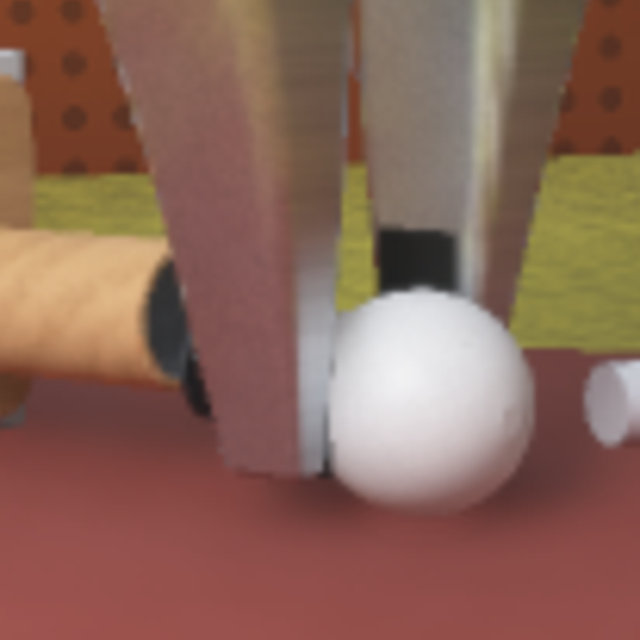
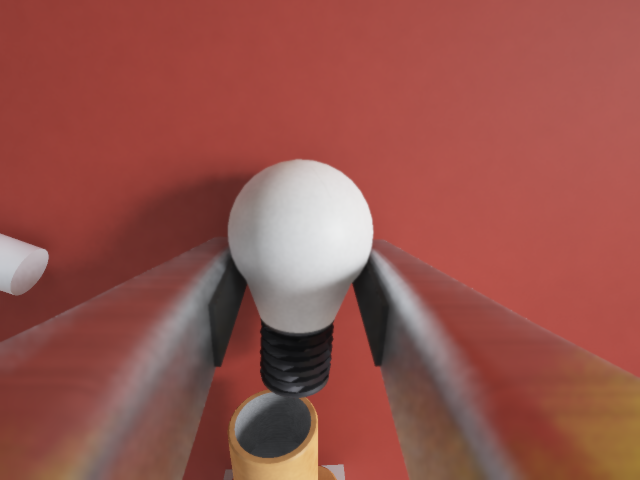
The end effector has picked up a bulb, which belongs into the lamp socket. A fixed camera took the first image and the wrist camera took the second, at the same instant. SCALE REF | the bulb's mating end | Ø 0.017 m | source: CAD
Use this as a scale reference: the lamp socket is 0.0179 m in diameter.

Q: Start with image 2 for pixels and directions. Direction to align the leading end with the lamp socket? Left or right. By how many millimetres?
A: Left, 6 mm
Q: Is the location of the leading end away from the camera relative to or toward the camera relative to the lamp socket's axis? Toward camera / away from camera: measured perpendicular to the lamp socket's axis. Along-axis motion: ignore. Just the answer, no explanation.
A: Away
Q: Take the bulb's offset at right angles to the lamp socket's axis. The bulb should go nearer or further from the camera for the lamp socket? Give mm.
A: Nearer, 4 mm.
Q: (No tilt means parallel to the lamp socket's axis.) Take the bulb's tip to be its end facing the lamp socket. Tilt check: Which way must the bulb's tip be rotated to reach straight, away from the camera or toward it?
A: The tip must be rotated 4° away from the camera.
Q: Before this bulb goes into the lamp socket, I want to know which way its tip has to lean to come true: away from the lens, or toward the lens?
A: Away from the lens
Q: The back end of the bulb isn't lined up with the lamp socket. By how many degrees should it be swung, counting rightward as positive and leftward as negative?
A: -4°
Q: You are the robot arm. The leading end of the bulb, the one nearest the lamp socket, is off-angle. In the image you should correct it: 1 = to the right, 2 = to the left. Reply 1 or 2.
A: 1
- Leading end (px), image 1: [216, 361]
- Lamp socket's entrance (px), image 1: [186, 316]
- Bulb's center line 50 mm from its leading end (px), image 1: [509, 420]
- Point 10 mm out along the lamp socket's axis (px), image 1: [242, 322]
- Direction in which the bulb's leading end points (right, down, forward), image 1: [-0.69, -0.07, 0.72]
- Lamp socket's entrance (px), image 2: [273, 421]
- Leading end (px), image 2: [295, 374]
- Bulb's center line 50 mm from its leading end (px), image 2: [304, 162]
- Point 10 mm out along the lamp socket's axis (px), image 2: [271, 389]
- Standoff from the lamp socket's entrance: 9 mm
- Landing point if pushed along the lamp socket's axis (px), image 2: [296, 403]
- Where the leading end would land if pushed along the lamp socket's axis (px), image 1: [162, 355]
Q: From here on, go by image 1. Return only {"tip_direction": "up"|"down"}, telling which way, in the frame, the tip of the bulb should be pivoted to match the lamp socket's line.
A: {"tip_direction": "down"}
